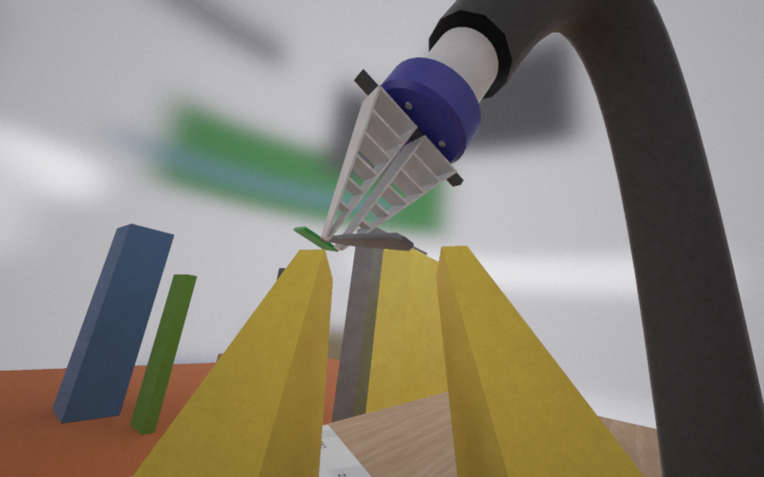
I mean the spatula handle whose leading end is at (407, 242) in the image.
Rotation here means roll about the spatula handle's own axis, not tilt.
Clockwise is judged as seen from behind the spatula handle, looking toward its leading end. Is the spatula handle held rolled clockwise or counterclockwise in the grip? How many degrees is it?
Clockwise, 4°
